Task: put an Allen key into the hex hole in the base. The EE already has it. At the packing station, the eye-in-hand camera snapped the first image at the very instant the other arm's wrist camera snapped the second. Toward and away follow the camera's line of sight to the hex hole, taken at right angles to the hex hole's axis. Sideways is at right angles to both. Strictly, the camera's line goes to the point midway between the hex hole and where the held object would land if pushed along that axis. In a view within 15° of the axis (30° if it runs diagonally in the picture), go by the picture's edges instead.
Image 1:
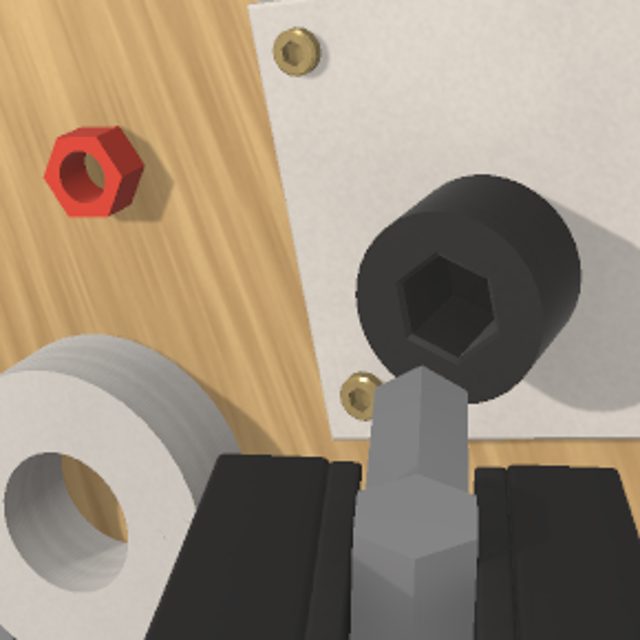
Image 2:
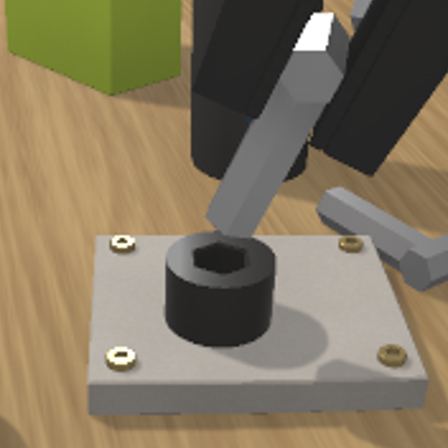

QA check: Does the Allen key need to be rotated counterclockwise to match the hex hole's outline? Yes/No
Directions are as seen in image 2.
Yes

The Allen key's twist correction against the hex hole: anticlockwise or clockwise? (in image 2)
The twist correction is anticlockwise.

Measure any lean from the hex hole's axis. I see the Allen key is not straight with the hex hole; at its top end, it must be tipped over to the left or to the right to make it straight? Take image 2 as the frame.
It must be tipped to the left.

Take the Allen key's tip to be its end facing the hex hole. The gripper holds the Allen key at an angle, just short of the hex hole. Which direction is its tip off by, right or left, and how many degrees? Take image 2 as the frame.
Left, 21 degrees

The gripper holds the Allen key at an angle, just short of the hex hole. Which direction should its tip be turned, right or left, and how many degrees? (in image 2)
Right, 21 degrees

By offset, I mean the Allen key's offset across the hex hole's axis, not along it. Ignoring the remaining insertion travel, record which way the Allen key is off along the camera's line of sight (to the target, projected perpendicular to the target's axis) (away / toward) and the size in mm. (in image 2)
Toward, 5.5 mm

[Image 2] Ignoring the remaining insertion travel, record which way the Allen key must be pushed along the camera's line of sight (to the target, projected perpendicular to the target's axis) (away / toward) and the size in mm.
Away, 5.5 mm

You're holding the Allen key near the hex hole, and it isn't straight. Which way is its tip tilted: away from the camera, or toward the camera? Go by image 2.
away

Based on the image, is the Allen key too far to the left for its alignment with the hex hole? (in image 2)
No

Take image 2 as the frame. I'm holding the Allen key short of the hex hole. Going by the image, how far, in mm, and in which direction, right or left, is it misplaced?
1.0 mm, right
